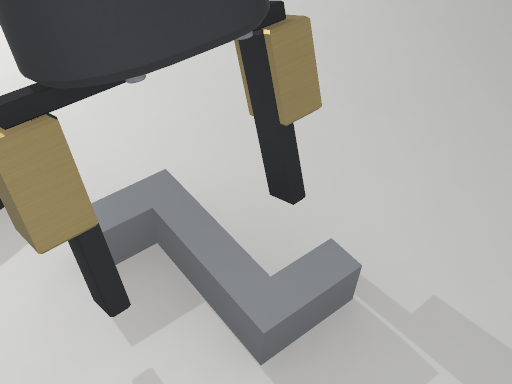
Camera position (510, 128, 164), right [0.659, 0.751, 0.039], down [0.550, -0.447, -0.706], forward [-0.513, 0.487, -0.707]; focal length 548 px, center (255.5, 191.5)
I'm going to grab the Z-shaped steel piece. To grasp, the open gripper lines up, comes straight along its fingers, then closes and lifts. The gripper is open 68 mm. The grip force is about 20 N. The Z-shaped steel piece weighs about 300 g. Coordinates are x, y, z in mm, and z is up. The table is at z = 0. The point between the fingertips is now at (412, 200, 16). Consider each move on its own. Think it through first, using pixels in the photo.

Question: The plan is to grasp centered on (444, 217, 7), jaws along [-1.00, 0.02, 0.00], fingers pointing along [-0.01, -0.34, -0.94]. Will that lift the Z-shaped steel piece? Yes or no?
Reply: Open fingertips: (243, 233) and (381, 363)
Their height above the table: 7 mm
Way in: clear.
The fingers overlap it by 16 mm from their tips.
Width at the pads: 14 mm
Once gripped, the pads press on it head-on.
Weight: about 300 g
Center of mass: (209, 258)
The pads can hold that.
Answer: Yes

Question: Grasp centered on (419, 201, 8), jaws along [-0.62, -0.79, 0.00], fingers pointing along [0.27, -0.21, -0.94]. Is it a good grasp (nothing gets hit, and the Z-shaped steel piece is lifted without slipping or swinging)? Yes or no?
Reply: Open fingertips: (127, 272) and (320, 267)
Their height above the table: 8 mm
Way in: a finger hits the Z-shaped steel piece at (110, 229).
Answer: No

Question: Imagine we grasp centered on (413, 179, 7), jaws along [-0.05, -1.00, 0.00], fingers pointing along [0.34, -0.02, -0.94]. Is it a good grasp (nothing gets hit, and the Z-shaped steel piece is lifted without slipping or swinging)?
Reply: Open fingertips: (68, 350) and (242, 248)
Their height above the table: 7 mm
Way in: clear.
The fingers overlap it by 16 mm from their tips.
Width at the pads: 14 mm
Once gripped, the pads press on it head-on.
Weight: about 300 g
Center of mass: (209, 258)
The pads can hold that.
Answer: Yes.
